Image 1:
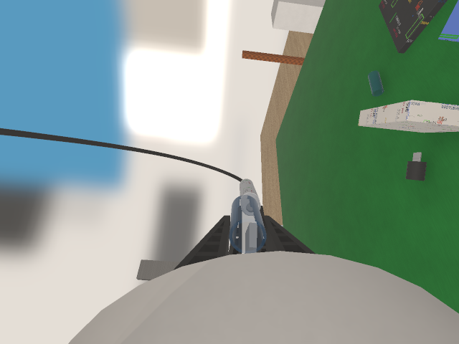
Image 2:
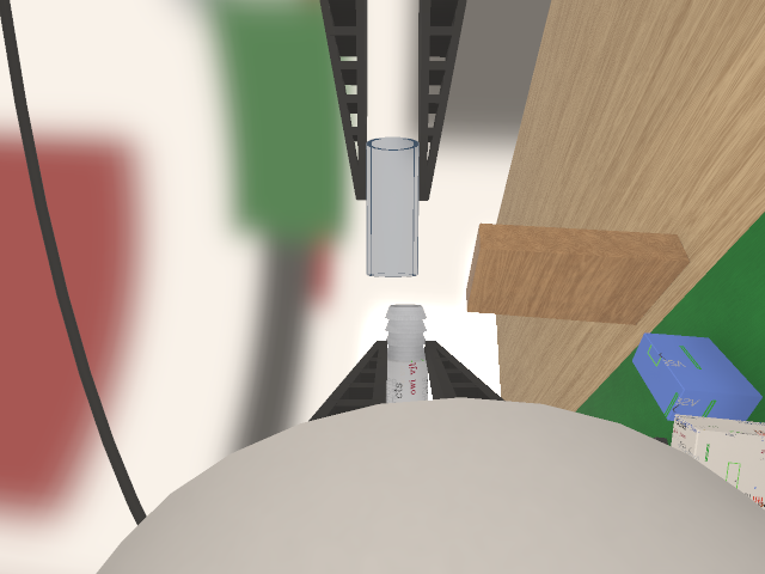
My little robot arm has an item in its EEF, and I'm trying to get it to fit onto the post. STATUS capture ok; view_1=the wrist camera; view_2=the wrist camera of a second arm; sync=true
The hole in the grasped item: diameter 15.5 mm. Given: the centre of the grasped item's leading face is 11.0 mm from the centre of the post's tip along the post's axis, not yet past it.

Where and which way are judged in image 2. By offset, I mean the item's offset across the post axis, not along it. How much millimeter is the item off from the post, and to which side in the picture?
4.9 mm to the left
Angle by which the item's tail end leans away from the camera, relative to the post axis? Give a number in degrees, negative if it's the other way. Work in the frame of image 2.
-3
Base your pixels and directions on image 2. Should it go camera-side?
Yes.
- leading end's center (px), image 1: (244, 207)
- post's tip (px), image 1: (251, 207)
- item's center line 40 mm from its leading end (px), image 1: (247, 231)
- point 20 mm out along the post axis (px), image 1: (252, 215)
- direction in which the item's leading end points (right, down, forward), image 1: [0.01, -0.15, 0.99]
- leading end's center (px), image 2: (392, 275)
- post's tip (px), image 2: (405, 305)
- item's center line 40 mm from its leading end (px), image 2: (392, 162)
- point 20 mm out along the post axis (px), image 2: (405, 249)
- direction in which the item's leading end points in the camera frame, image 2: [0.00, 0.99, 0.10]
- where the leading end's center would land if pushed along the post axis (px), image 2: (392, 305)
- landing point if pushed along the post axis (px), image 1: (244, 204)
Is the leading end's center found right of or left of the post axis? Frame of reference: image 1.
left
